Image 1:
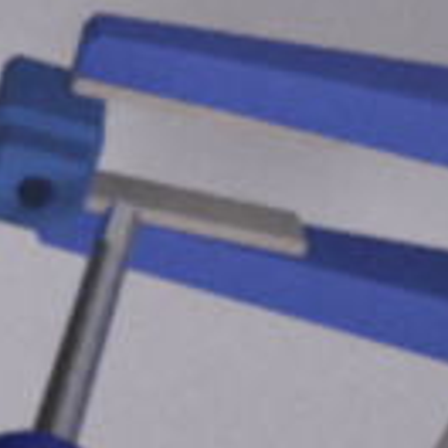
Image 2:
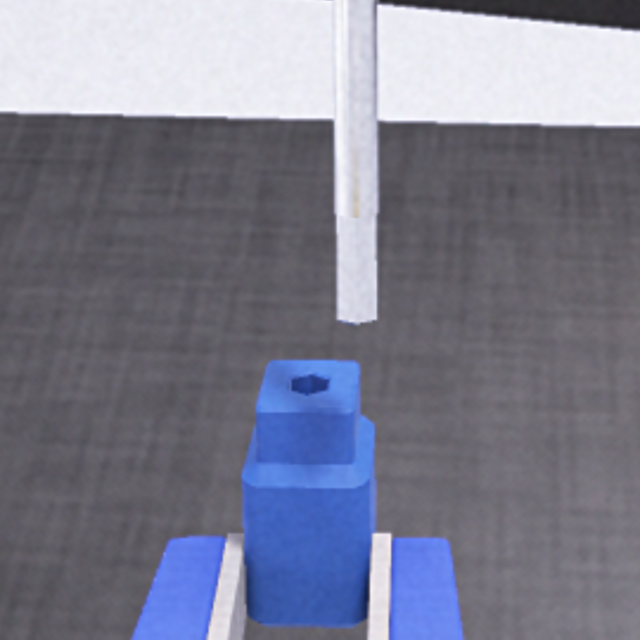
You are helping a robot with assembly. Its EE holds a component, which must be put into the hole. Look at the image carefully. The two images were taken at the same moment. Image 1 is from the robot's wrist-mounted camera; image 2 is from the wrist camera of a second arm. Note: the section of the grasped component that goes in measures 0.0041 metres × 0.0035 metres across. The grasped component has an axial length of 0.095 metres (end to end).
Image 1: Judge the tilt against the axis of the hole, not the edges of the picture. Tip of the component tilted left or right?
Right
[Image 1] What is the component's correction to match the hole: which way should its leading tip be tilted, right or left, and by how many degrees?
Left, 7 degrees
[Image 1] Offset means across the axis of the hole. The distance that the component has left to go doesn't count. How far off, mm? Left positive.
-9.6 mm
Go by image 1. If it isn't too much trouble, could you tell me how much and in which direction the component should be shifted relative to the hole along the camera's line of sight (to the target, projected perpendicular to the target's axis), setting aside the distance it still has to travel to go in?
3.7 mm away from the camera
